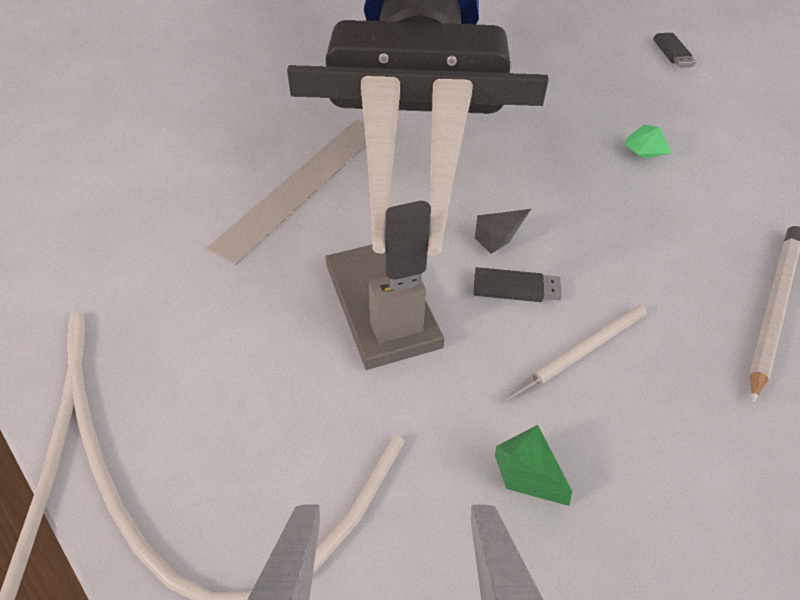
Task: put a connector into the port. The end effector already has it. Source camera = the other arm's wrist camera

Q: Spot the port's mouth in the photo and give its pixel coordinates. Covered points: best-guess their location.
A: (397, 285)
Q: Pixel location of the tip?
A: (405, 284)
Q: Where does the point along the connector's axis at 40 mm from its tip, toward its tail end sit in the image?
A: (408, 217)
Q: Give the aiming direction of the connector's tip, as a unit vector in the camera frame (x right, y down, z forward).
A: [-0.01, 0.62, 0.78]
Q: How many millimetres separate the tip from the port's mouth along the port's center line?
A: 5 mm
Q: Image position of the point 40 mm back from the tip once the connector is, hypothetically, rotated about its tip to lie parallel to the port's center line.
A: (407, 214)
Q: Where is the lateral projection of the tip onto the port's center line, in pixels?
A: (397, 277)
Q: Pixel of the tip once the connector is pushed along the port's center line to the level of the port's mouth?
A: (405, 291)
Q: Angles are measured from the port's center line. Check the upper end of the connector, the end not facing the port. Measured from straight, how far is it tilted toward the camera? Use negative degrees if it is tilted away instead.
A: 3°
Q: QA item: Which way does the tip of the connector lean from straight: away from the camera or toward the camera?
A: The tip leans 3° away from the camera.
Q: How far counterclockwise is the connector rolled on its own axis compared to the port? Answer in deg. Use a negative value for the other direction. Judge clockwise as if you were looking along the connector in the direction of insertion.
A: -1
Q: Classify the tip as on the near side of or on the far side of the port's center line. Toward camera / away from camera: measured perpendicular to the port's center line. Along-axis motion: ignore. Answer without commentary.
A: near side
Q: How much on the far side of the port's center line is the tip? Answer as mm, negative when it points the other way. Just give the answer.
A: -4
